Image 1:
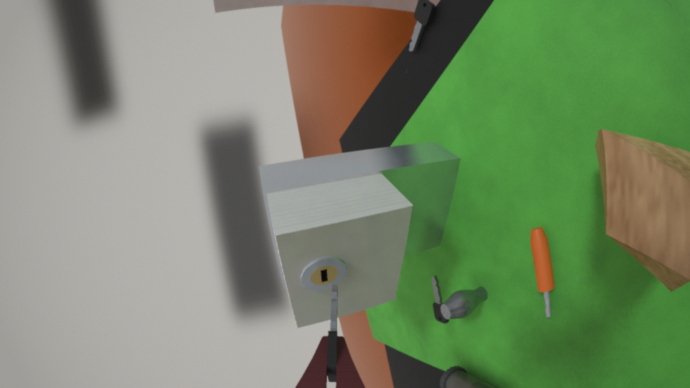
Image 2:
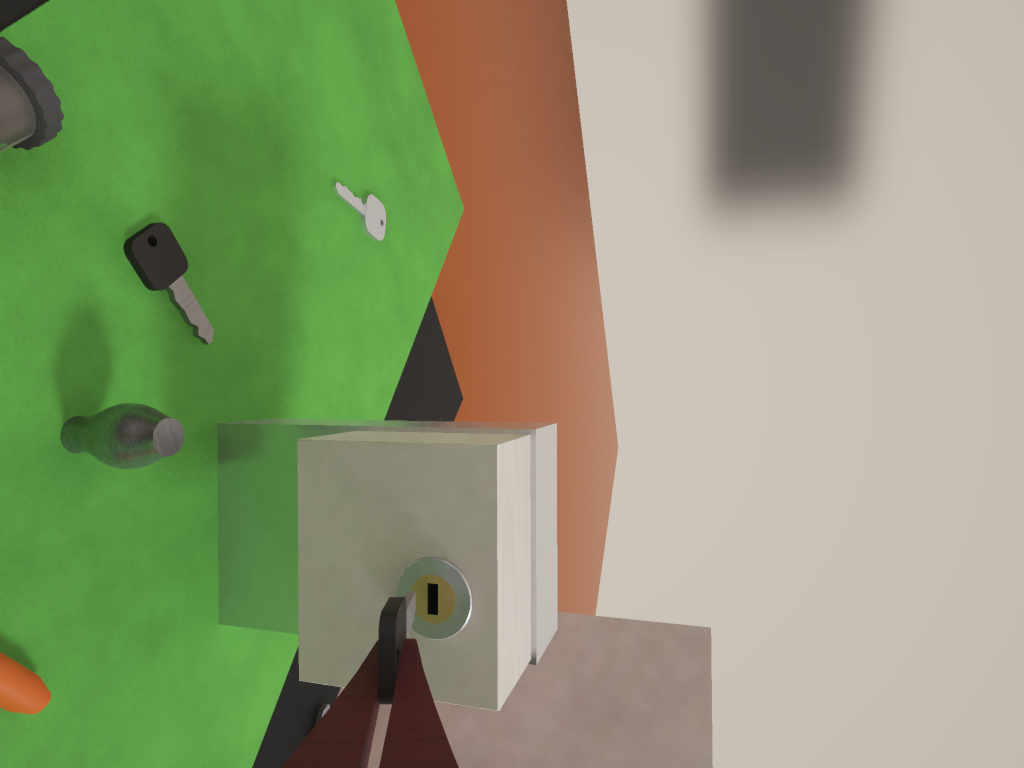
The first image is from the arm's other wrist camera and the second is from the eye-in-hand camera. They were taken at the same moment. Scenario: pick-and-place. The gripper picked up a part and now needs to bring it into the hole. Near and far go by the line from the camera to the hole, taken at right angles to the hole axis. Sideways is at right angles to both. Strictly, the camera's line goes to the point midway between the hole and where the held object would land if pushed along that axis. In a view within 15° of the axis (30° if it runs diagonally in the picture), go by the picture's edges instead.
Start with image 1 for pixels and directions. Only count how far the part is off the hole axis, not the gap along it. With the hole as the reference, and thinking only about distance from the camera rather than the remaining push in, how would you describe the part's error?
Further from the camera than the target
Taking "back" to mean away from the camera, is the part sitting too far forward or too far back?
too far back
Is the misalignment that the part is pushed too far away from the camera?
Yes
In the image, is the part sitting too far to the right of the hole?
Yes
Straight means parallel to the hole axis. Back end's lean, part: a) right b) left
b
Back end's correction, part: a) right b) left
a
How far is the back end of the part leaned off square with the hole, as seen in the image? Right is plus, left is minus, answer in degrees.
-20.1°
